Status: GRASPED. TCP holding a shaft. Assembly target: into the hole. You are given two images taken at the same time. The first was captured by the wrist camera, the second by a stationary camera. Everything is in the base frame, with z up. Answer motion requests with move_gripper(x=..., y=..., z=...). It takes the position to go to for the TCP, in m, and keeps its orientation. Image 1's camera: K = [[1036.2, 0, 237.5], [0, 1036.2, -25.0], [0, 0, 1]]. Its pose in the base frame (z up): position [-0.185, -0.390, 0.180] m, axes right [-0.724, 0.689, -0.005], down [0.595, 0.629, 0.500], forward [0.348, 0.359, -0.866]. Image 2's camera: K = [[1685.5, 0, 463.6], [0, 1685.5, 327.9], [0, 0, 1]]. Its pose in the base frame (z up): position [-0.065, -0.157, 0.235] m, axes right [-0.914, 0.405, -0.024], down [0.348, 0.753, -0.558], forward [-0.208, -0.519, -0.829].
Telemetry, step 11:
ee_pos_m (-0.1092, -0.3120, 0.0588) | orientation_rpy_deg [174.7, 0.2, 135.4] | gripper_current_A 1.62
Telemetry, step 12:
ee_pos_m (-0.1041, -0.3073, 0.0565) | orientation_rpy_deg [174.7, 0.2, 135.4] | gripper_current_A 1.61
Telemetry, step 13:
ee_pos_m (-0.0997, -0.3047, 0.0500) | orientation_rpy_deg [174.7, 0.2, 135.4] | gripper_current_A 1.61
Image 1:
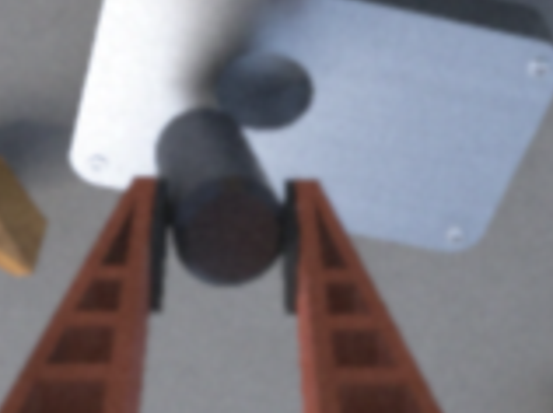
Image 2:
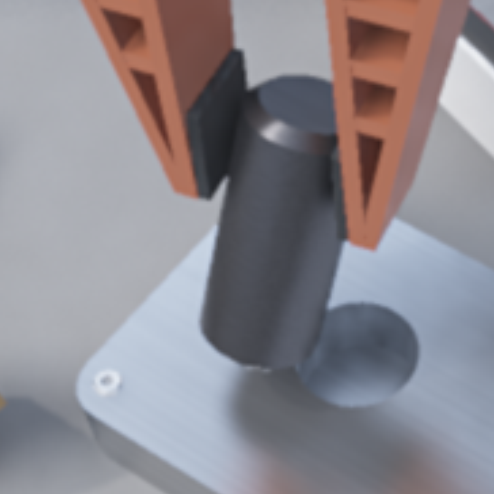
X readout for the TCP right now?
-0.0997 m
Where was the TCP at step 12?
(-0.1041, -0.3073, 0.0565)
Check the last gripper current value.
1.61 A
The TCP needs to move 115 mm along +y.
move_gripper(x=-0.0997, y=-0.1897, z=0.0500)
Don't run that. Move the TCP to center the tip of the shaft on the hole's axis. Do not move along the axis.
move_gripper(x=-0.1140, y=-0.3013, z=0.0500)
